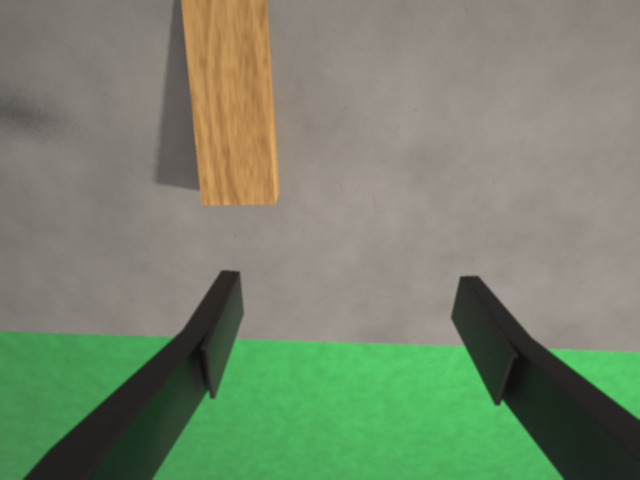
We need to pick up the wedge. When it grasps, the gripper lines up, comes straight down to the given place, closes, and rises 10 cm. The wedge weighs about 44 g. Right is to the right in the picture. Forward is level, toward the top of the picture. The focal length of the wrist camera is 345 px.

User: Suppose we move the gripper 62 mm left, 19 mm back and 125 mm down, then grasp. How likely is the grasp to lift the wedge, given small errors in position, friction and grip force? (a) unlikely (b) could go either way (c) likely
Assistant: a
